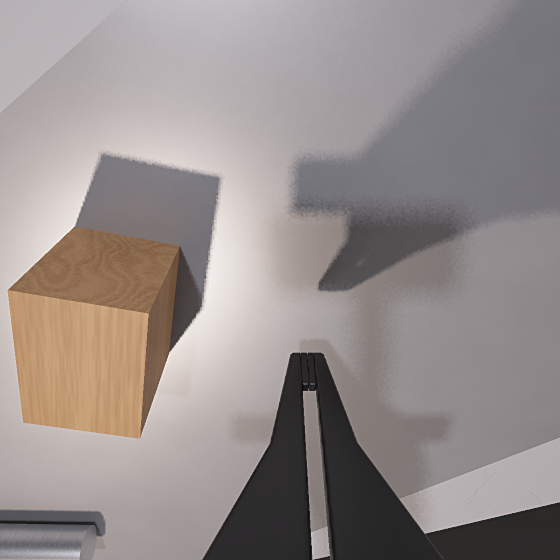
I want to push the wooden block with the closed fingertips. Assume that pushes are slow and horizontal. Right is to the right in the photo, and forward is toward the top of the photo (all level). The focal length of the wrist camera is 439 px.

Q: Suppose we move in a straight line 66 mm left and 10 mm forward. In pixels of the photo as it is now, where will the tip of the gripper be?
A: (130, 334)

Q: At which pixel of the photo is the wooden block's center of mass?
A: (106, 329)

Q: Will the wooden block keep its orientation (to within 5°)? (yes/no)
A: yes
